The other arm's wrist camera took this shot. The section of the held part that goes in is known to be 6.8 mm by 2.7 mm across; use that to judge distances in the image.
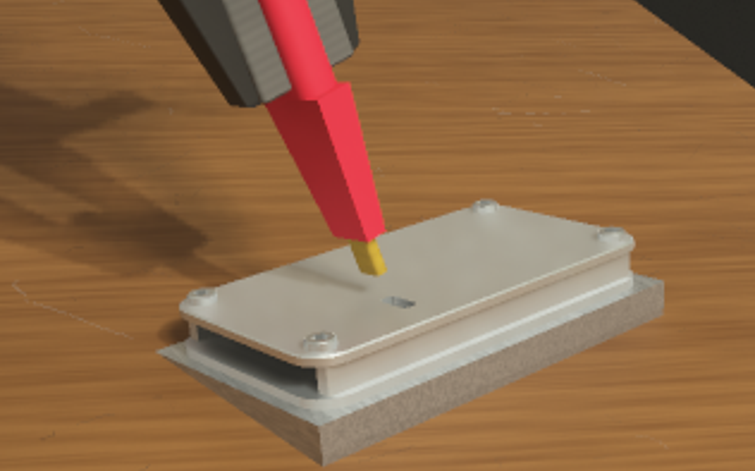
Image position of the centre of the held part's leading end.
[373, 271]

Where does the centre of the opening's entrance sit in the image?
[398, 302]

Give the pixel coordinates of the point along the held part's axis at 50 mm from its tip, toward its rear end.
[277, 20]

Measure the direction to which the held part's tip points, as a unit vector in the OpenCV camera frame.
[0.31, 0.80, 0.51]

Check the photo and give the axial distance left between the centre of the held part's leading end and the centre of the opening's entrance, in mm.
4.9 mm

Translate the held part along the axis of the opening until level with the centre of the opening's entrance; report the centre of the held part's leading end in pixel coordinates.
[375, 295]

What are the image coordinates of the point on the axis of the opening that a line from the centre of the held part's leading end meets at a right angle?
[396, 277]

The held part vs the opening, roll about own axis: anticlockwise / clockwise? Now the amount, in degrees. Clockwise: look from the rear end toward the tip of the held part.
Unclear from this view: probably between 22 degrees clockwise and 10 degrees anticlockwise. I'd look again from closer, or from another side.

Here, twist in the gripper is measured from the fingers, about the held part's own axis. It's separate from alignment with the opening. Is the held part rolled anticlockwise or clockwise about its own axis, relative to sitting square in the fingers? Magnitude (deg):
Hard to tell from this view: probably between 28 degrees clockwise and 5 degrees anticlockwise. I'd look again from closer, or from another side.

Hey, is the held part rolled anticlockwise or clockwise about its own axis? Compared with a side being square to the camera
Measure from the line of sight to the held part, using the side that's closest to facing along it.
Anticlockwise

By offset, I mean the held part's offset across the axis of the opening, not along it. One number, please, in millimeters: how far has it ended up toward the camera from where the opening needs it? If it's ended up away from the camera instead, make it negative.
-4.9 mm

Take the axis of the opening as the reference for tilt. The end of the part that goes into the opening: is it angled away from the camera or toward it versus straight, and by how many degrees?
Away from the camera, 5°

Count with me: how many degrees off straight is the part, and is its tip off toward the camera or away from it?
5 degrees, away from the camera.

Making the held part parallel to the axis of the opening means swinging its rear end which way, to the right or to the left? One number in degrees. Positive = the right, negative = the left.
15

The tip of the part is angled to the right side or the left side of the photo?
It is angled to the right side.

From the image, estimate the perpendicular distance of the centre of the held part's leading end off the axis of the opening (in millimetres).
6.5 mm
